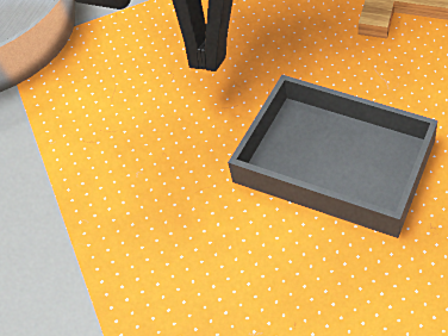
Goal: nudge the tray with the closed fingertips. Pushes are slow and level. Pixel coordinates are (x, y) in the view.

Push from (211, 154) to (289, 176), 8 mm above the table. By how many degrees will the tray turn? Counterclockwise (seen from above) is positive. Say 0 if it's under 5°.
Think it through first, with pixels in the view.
In the view, it goes mostly right.
The center of mass is at (336, 154).
The push's line passes below the center of mass.
Pushing right, below the center of mass, turns it counterclockwise.
Answer: 15
